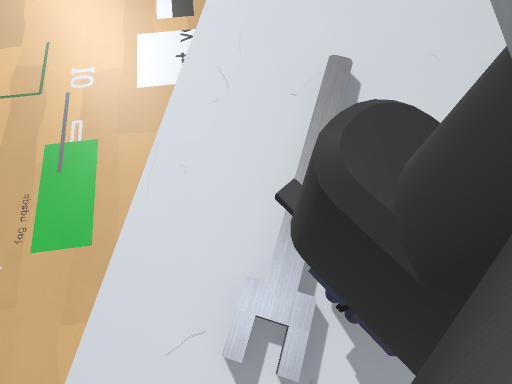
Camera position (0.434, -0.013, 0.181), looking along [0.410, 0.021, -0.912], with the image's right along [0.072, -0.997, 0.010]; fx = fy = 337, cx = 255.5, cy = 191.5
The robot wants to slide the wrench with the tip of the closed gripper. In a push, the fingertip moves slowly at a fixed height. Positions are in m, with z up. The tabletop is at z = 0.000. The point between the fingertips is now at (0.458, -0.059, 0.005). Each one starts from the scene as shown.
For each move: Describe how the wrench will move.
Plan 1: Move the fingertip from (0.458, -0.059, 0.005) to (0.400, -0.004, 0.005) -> It slides, and turns clockwise by about 10° (seen from above).
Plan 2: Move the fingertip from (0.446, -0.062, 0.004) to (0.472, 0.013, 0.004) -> It slides, and turns clockwise by about 35° (seen from above).
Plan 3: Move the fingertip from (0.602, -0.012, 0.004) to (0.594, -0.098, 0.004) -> It slides, and turns clockwise by about 25° (seen from above).
